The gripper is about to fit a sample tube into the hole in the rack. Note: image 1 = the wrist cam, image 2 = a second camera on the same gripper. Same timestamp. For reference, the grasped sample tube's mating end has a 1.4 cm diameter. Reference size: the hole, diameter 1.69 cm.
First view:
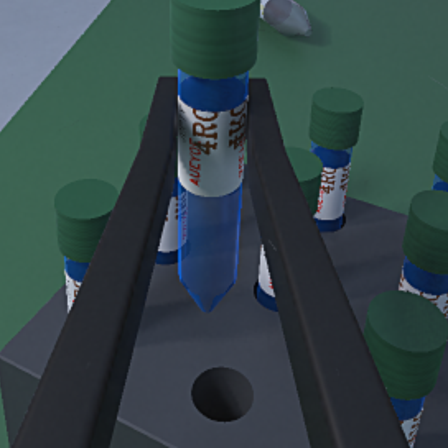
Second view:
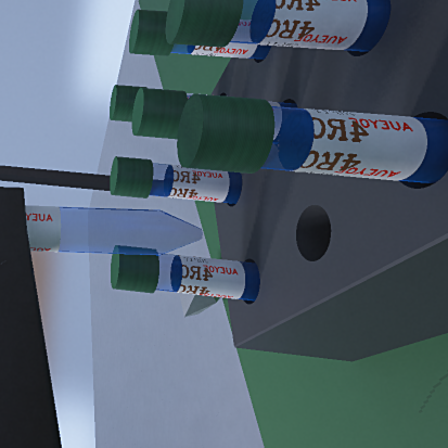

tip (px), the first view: (207, 306)
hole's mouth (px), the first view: (222, 393)
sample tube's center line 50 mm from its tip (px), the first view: (211, 154)
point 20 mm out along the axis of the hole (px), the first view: (225, 341)
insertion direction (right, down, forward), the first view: [-0.02, 0.89, 0.45]
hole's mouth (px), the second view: (312, 233)
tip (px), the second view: (200, 233)
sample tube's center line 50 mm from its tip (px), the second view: (39, 228)
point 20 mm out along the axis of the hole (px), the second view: (243, 226)
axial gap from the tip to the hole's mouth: 31.0 mm
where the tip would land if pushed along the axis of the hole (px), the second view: (304, 244)
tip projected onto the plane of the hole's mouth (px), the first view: (203, 389)
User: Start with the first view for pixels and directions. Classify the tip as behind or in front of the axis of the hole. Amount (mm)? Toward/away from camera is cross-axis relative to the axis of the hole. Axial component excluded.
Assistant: behind, 0.7 mm
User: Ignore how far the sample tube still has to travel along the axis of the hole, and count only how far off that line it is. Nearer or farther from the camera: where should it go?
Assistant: nearer
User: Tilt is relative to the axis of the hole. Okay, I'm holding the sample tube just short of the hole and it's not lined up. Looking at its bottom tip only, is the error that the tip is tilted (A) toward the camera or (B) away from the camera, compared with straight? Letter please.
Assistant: B
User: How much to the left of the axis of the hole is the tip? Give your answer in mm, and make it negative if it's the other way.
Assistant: +5.1
